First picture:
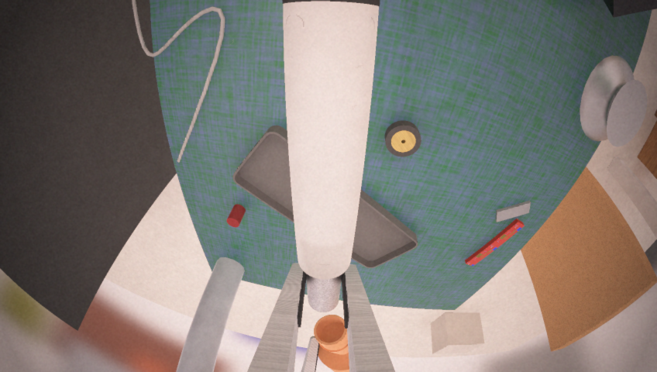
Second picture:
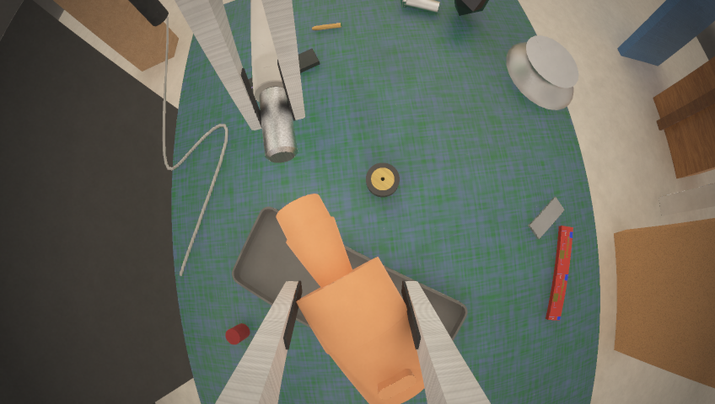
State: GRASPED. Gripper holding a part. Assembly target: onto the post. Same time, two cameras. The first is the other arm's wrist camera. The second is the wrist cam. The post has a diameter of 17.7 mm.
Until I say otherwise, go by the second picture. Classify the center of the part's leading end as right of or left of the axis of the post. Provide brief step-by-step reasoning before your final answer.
Leading end at x=297, y=206, post at x=282, y=157
Gap along the axis ≈ 29.4 mm
Pushed straight on, it lands at x=287, y=149
Its miss has a component of 7.0 px right
Scale that way ≈ 1.94 px/mm
Offset = 7.0 / 1.94 = 3.6 mm
Final answer: right
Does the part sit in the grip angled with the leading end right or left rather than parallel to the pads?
left
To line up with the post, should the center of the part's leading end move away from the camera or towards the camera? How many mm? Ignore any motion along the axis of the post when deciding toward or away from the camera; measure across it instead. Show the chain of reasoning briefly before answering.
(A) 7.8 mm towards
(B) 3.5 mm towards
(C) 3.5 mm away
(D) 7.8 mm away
The second picture: leading end at x=297, y=206, post at x=282, y=157
The first picture: leading end at x=330, y=329, post at x=323, y=300
Let g be the gap along the axis, d the offset away from the second picture's camera, and s the offset to the right in the second picture
s ≈ 3.6 mm
In the second picture it looks 23.6 mm out along the axis: 0.91 g + 0.41 d - 0.01 s = 23.6
In the first picture it looks 19.9 mm out along the axis: 0.46 g - 0.88 d - 0.14 s = 19.9
Solving: g = 29.5 mm, d = -7.8 mm
Final answer: D
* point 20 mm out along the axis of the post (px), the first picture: x=323, y=314
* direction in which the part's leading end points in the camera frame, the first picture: [-0.26, -0.76, -0.59]
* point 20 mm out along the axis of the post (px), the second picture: x=287, y=193
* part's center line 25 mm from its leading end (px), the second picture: x=322, y=253
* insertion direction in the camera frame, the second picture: [-0.23, -0.95, 0.21]
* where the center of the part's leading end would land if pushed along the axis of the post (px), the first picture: x=331, y=311
